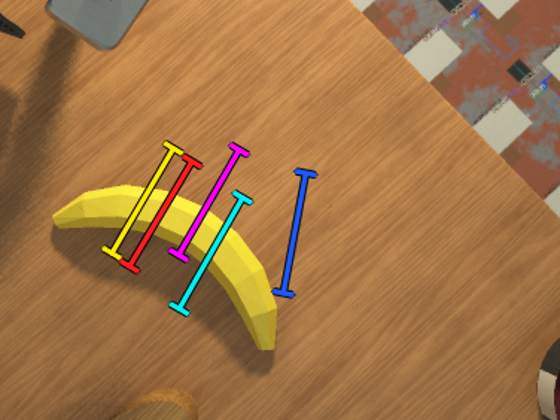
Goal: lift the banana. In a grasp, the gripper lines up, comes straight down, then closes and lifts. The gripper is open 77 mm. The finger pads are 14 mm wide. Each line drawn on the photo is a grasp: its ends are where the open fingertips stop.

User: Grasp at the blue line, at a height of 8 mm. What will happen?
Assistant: A finger hits the banana on the way in.
